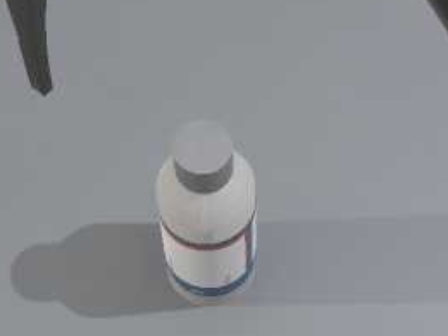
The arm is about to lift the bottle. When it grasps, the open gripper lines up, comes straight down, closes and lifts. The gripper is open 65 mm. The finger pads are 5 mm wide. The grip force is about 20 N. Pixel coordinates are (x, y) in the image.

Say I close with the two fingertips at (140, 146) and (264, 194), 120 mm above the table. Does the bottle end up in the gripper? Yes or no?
Yes
